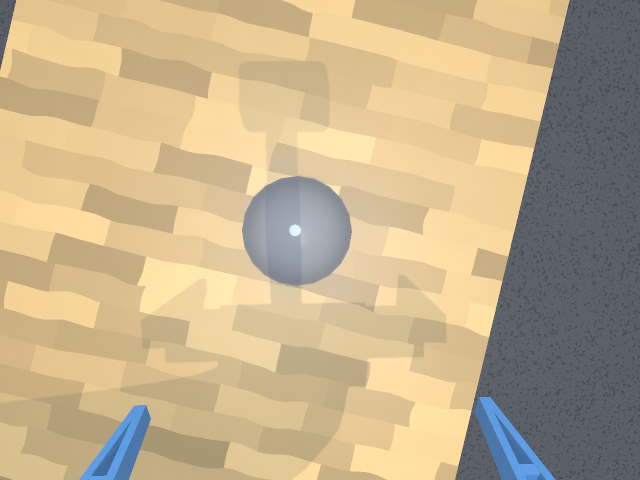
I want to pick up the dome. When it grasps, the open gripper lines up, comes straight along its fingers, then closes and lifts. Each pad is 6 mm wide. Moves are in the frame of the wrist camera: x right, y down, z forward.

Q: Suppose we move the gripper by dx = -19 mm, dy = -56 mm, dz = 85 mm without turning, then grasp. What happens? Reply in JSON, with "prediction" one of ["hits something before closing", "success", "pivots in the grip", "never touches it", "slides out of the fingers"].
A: {"prediction": "success"}

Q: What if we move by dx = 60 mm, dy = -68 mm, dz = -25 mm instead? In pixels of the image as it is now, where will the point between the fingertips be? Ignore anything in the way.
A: [579, 154]

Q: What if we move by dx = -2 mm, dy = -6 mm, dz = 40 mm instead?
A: [311, 349]

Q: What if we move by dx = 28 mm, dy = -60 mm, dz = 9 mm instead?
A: [403, 202]

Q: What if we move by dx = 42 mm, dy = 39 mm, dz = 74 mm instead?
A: [404, 422]

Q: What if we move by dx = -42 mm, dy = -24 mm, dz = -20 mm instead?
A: [136, 345]
